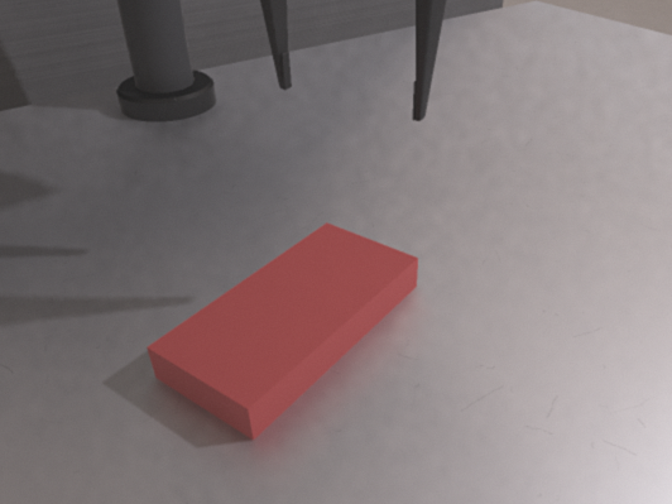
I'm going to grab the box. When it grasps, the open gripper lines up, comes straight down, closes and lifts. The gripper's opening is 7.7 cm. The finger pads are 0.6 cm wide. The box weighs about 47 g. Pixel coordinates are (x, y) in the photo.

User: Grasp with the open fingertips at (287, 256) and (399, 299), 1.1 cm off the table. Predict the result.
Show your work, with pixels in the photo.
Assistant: Way in: clear.
The fingers overlap it by 1.0 cm from their tips.
Width at the pads: 6.6 cm
Once gripped, the pads press on it head-on.
Weight: about 47 g
Center of mass: (296, 313), 3.9 cm horizontally from the middle of where it's gripped
The pads can hold that.
Answer: It's held firmly, and lifts cleanly.
